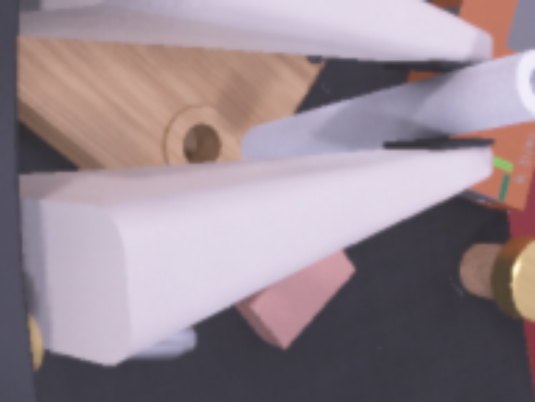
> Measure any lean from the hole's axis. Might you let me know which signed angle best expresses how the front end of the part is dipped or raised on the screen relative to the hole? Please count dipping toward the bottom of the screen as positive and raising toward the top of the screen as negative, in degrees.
+8°
